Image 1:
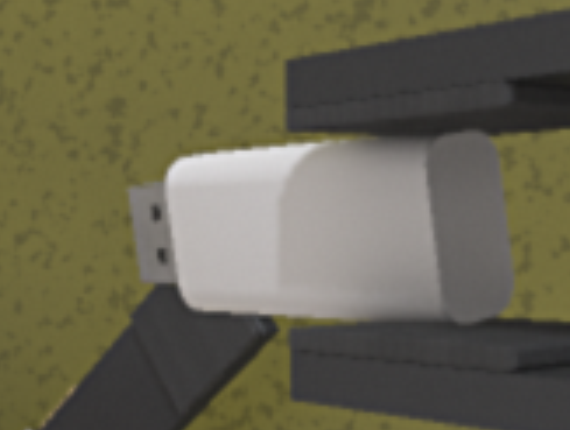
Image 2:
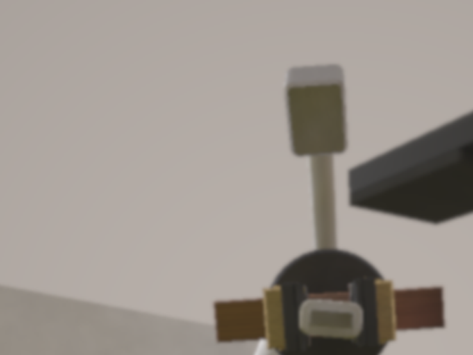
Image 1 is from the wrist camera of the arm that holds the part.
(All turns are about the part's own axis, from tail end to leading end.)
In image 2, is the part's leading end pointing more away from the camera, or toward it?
Toward
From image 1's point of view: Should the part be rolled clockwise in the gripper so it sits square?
Yes
